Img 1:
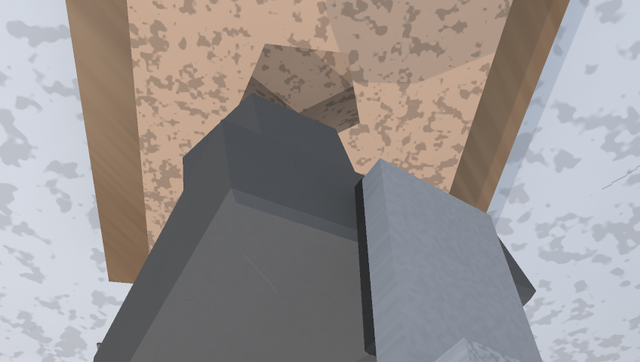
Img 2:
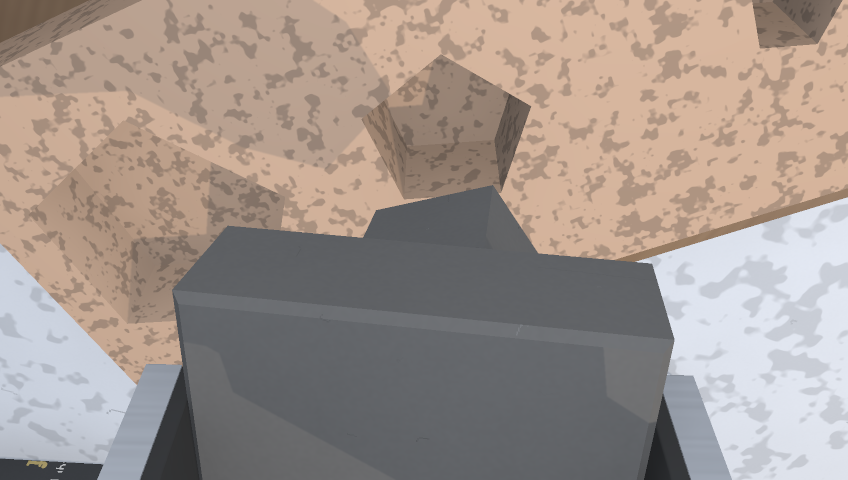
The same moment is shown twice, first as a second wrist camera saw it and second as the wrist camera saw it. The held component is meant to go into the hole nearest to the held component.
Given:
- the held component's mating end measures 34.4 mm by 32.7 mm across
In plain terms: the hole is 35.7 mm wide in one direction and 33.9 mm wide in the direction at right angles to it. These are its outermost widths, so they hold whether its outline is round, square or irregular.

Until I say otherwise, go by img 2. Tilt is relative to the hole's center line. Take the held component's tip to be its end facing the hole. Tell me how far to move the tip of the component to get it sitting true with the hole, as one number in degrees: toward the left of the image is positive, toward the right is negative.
6.6°
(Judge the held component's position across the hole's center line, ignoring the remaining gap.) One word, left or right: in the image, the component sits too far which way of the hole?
right
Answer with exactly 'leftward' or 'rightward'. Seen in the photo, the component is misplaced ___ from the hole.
rightward
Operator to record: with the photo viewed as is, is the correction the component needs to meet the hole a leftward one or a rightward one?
Leftward
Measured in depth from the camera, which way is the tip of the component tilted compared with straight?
Away from the camera
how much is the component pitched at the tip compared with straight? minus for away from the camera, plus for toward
-10.8°
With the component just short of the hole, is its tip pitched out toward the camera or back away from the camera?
Back away from the camera
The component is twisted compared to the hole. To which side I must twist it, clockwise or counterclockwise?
Counterclockwise
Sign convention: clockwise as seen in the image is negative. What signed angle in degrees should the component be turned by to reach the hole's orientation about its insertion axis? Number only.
24.2
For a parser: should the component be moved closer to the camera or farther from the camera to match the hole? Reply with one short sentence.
It should be moved closer to the camera.
